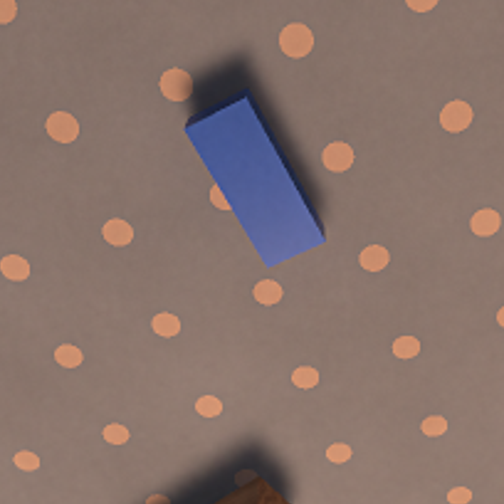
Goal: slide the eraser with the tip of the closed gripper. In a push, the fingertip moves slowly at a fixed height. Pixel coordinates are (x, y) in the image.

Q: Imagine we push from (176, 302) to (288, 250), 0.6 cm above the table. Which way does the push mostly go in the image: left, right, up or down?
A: right

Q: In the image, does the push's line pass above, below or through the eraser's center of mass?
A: Below it

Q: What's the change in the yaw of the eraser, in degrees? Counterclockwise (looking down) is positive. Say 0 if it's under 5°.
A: 20
